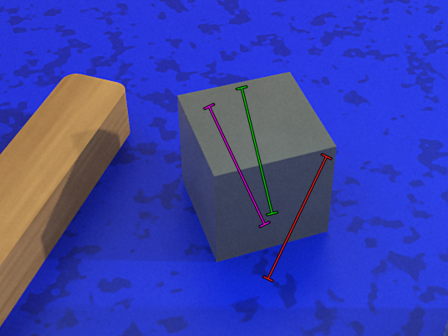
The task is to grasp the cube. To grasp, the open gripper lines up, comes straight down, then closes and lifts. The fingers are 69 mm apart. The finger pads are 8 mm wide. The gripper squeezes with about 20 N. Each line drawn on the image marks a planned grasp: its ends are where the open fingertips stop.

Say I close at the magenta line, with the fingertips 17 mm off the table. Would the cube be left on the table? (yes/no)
no
